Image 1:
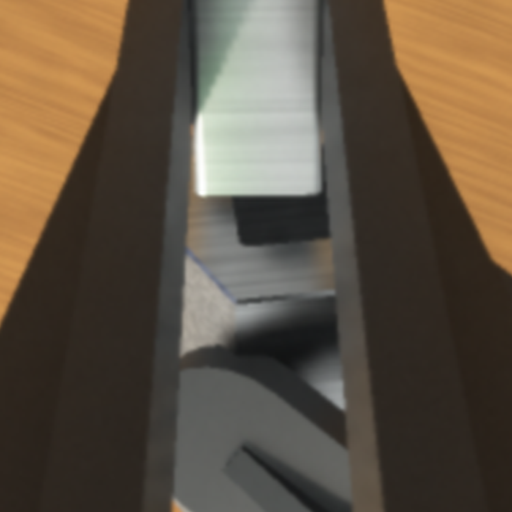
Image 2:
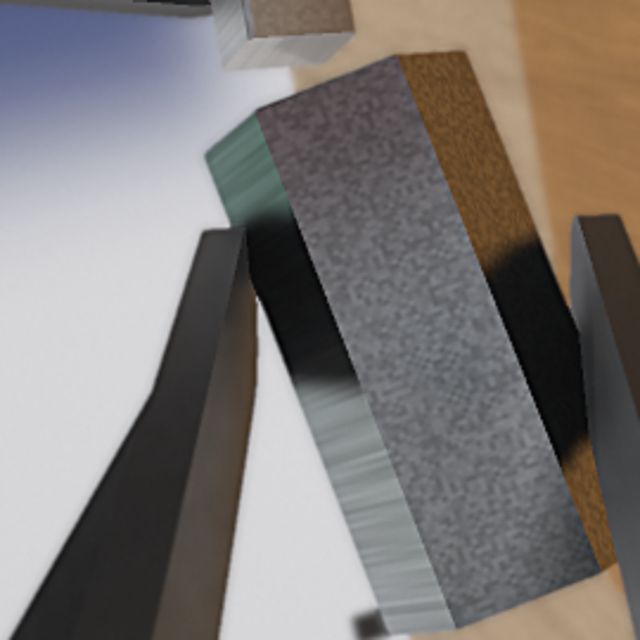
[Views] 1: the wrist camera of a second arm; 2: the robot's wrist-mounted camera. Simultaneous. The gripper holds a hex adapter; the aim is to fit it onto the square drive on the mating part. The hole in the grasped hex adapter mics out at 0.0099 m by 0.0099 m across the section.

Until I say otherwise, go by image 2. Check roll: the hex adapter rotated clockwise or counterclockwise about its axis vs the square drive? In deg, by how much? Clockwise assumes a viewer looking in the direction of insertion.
Clockwise, 6 degrees

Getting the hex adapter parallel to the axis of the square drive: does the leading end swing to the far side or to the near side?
Far side

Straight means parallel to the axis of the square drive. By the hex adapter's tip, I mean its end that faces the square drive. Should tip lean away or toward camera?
away

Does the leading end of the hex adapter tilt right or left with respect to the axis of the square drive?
Left

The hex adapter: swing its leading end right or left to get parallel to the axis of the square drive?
Right

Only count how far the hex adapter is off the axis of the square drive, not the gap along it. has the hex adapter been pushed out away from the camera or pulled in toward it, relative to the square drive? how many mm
pulled in toward the camera, 1.9 mm

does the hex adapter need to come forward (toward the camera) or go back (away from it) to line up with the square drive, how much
back, 1.9 mm
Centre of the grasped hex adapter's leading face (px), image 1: [294, 193]
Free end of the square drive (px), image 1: [257, 157]
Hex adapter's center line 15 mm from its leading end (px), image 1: [295, 308]
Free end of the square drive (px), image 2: [288, 52]
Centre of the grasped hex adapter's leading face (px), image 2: [333, 100]
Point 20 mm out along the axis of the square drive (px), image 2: [327, 284]
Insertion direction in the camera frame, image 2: [-0.17, -0.98, 0.13]
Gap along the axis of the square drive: 5.2 mm
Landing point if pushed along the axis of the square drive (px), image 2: [322, 40]
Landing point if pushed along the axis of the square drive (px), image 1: [294, 140]

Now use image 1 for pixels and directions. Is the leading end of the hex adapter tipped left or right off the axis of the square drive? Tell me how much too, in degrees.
0 degrees

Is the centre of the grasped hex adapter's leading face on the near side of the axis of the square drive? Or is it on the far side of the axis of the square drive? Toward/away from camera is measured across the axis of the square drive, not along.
Far side
